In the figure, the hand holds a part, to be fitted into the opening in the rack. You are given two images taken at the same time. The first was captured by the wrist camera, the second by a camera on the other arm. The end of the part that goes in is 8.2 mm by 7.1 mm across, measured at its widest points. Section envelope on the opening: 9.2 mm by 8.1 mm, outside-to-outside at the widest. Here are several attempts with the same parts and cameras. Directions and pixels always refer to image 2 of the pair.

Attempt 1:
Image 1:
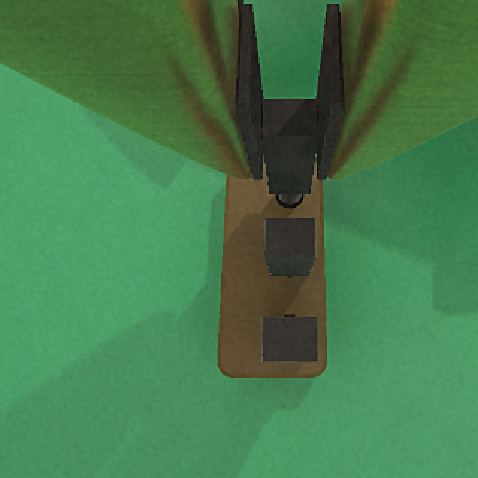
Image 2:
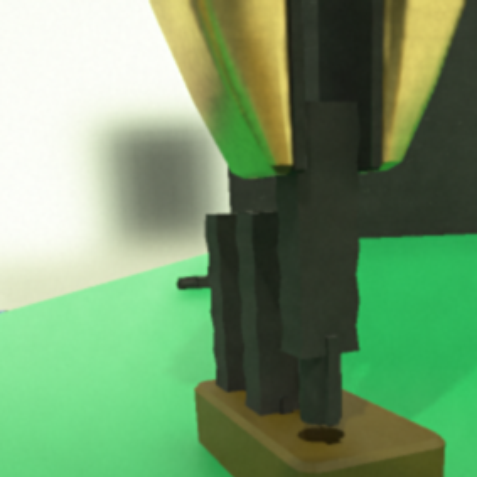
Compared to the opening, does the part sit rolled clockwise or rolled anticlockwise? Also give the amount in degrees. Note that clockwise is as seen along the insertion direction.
0°
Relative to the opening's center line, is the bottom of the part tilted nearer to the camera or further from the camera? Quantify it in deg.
0°
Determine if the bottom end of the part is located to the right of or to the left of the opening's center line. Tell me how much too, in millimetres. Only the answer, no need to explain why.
0.0 mm
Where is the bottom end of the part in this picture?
(320, 418)

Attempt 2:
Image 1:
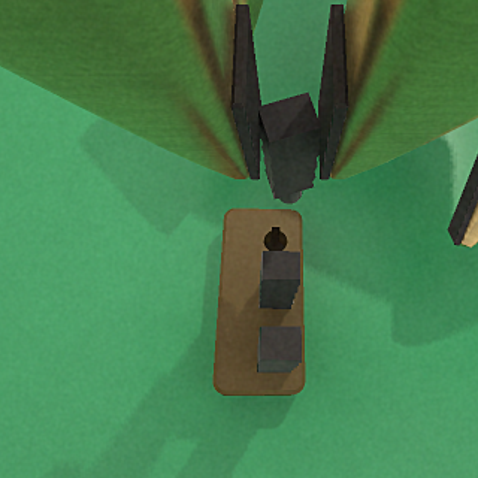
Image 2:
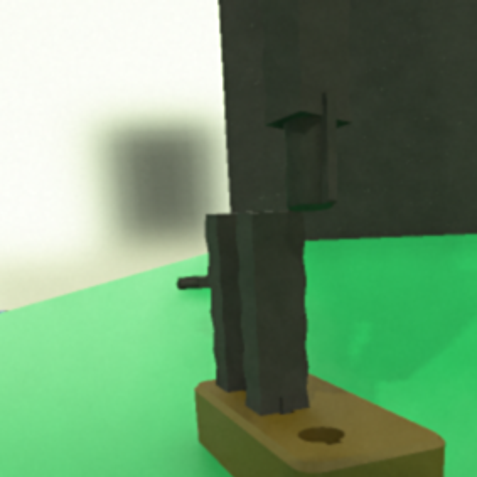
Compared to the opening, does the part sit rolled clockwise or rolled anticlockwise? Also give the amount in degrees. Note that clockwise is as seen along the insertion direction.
Anticlockwise, 18°
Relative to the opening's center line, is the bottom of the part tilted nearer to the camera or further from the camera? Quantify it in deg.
Nearer, 10°
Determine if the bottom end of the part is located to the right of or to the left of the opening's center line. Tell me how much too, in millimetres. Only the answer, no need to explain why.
Left, 1.0 mm
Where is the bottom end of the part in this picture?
(310, 207)

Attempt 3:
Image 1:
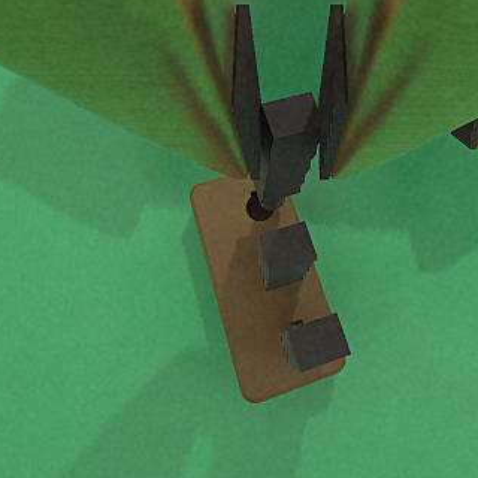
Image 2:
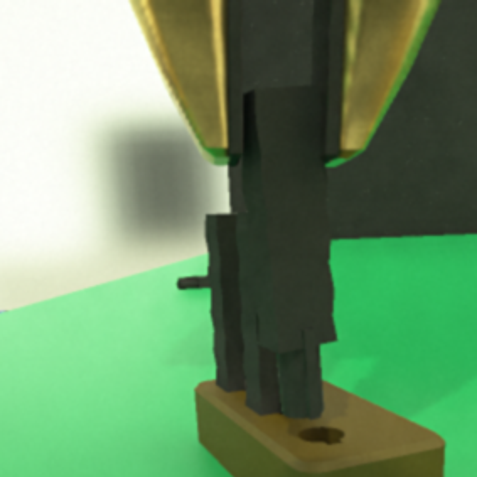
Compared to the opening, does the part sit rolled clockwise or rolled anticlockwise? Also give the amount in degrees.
0°
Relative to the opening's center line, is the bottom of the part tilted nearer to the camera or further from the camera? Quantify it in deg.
Further, 2°
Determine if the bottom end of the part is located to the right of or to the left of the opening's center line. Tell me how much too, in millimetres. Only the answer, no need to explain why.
Left, 2.9 mm
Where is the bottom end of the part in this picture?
(303, 411)
